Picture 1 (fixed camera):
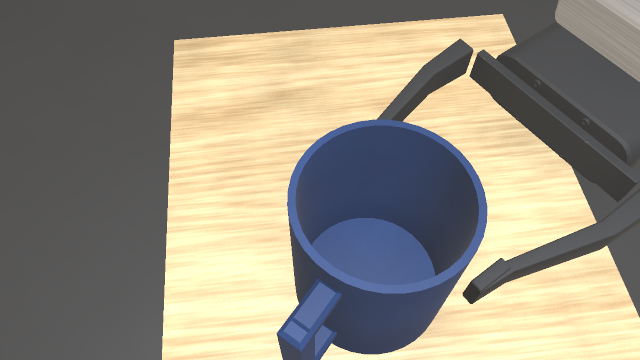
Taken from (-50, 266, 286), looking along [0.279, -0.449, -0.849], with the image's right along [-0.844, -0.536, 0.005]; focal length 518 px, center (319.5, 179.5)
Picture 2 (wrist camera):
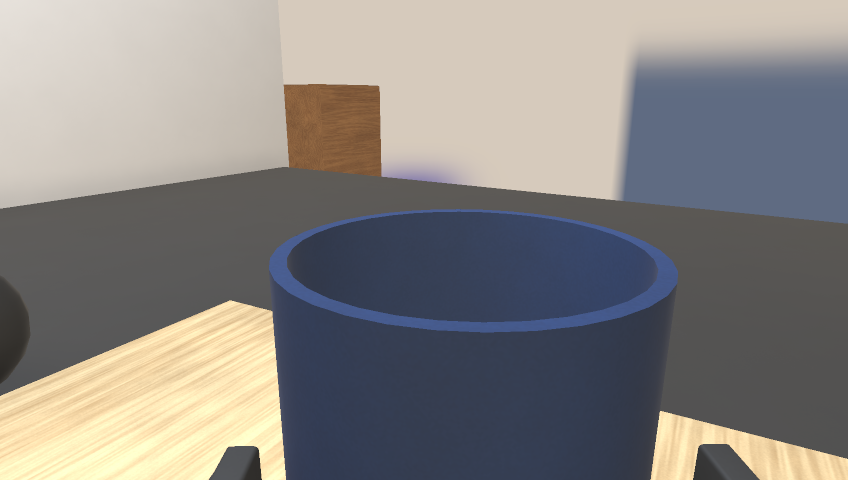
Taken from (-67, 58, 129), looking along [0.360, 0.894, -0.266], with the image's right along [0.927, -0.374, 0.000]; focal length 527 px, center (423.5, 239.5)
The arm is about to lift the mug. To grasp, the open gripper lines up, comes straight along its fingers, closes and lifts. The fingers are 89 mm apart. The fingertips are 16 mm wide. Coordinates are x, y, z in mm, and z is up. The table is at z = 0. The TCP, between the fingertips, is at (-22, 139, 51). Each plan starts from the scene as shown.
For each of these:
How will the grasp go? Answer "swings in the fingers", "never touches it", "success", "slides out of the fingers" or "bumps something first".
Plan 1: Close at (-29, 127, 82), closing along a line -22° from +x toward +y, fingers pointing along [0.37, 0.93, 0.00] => slides out of the fingers
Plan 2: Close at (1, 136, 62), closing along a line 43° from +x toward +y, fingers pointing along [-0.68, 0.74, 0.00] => slides out of the fingers
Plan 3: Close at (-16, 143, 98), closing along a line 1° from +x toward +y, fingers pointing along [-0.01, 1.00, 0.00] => success
